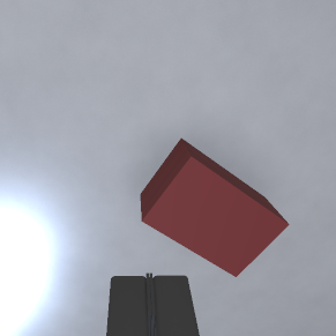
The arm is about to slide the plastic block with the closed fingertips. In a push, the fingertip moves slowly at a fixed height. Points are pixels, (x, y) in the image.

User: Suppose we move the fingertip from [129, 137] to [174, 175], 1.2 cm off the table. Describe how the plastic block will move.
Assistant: It slides along with almost no turn.
